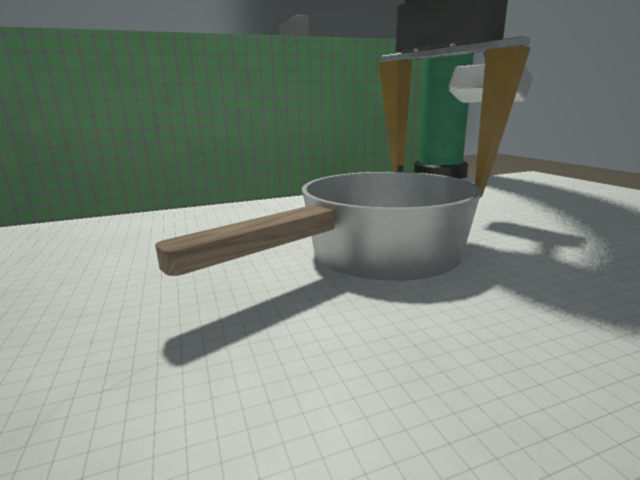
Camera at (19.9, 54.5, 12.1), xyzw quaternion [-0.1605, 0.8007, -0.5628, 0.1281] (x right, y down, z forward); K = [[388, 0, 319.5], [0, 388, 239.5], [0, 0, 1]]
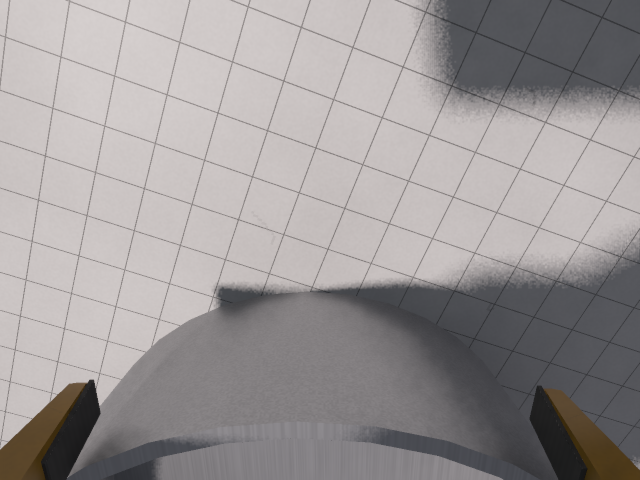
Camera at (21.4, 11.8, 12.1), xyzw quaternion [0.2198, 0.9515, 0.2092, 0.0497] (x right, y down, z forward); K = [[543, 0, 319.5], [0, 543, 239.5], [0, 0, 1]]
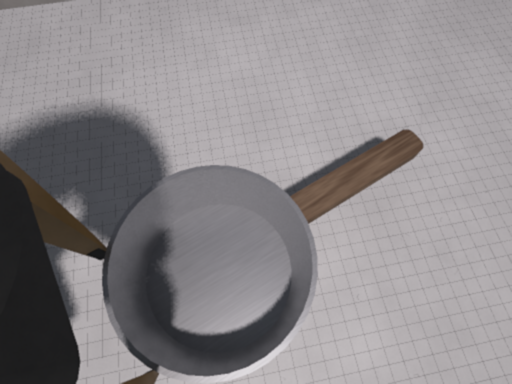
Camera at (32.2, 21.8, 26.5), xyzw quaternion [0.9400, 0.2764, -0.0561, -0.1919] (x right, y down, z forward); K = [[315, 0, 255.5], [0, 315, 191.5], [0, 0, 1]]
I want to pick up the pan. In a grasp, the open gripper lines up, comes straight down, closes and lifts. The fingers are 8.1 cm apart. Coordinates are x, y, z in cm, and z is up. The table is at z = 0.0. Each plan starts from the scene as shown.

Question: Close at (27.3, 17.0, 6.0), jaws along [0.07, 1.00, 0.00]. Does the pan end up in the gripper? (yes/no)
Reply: no

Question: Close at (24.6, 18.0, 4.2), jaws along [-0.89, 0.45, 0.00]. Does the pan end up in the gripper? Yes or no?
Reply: No
